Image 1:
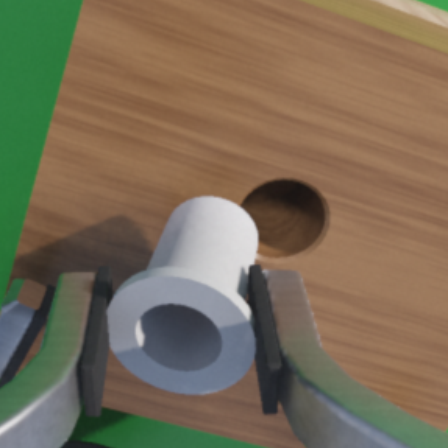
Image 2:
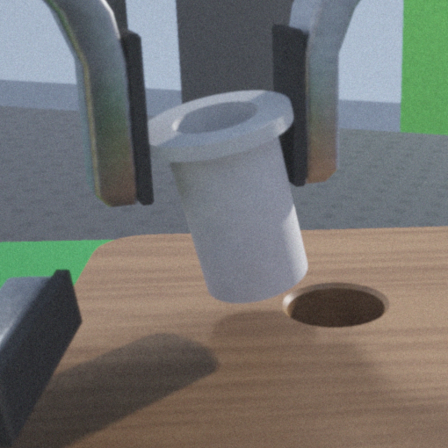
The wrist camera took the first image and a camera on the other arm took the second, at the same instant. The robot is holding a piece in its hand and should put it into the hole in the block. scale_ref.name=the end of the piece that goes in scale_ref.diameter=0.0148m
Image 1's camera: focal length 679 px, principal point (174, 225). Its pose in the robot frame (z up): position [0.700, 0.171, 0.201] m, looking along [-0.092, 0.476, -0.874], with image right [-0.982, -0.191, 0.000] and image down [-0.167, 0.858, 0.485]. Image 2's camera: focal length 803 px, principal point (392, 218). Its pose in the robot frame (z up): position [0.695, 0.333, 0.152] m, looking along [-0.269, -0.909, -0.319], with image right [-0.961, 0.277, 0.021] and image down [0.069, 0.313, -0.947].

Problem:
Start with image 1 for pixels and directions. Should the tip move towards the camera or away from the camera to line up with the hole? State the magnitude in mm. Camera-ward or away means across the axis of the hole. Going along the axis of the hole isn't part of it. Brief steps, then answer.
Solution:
Image 1: tip at (211, 237), hole at (281, 222)
Image 2: tip at (257, 274), hole at (336, 303)
Let g be the gap along the axis, d the offset away from image 1's camera, and s the offset to the right in image 1
s ≈ -11.6 mm
In image 1 it looks -0.7 mm out along the axis: 0.5 g + 0.86 d + 0.09 s = -0.7
In image 2 it looks 4.3 mm out along the axis: 0.91 g - 0.34 d + 0.24 s = 4.3
Solving: g = 6.5 mm, d = -3.4 mm
Answer: Away, 3.4 mm
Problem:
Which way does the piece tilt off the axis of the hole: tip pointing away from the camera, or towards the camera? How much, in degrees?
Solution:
Towards, 1°
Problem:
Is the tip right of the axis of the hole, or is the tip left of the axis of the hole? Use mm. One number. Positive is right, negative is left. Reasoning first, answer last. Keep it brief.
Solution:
Tip at (211, 237), hole at (281, 222)
Gap along the axis ≈ 6.5 mm
Pushed straight in, it lands at (209, 217)
Its miss has a component of 69.3 px left
Scale that way ≈ 5.95 px/mm
Offset = 69.3 / 5.95 = 11.6 mm
Answer: -11.6
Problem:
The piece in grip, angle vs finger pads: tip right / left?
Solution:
Right
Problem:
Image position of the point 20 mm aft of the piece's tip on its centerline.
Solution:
(186, 315)
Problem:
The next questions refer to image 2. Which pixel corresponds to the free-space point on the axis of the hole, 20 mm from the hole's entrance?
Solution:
(335, 179)
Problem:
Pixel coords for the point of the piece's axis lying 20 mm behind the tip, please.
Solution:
(224, 149)
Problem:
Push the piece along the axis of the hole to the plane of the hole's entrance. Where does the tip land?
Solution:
(259, 315)
